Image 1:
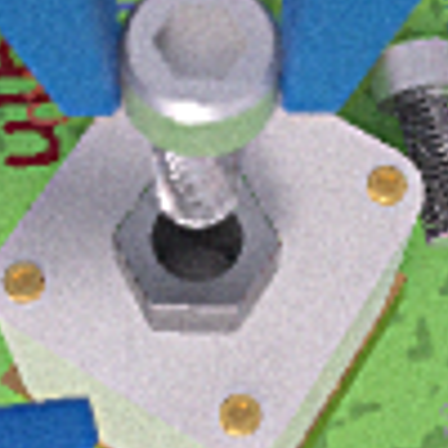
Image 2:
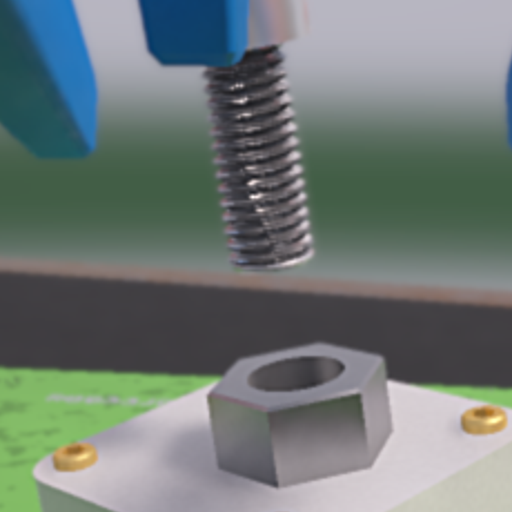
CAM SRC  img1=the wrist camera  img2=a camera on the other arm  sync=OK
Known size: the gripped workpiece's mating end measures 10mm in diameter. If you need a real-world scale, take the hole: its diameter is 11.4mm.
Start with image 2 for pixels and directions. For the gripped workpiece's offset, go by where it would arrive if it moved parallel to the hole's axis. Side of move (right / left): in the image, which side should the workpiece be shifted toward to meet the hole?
Right
